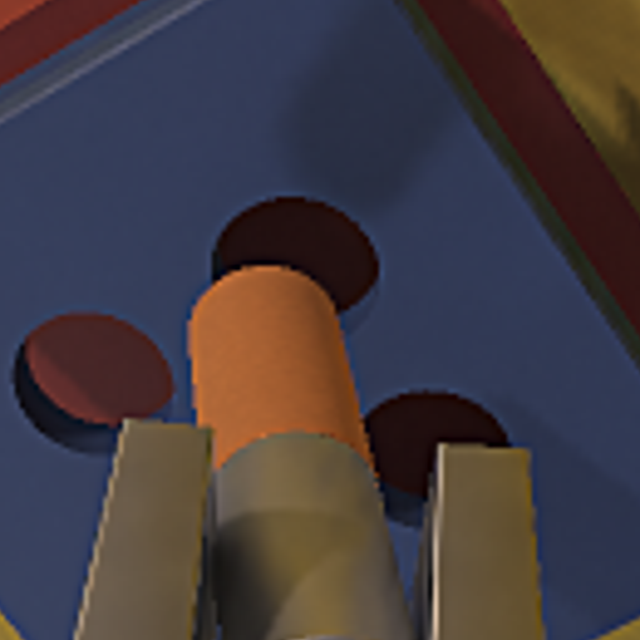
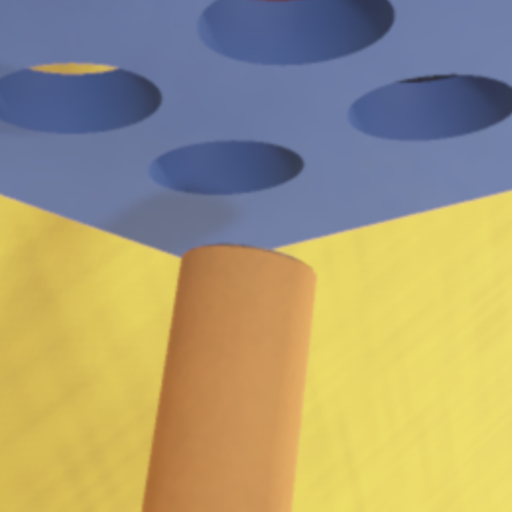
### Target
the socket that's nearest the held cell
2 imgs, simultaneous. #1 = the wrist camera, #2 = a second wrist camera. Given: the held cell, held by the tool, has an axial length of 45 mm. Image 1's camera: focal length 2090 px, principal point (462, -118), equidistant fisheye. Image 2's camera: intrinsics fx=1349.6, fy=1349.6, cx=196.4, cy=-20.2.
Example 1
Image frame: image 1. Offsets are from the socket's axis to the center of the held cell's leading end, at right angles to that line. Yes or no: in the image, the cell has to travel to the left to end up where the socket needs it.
No

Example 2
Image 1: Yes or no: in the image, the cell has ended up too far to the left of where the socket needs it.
Yes

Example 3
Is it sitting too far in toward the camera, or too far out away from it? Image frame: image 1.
Too far out away from it

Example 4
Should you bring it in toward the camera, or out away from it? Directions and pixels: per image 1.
In toward the camera

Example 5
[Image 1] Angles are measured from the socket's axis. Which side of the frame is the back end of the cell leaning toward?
Right
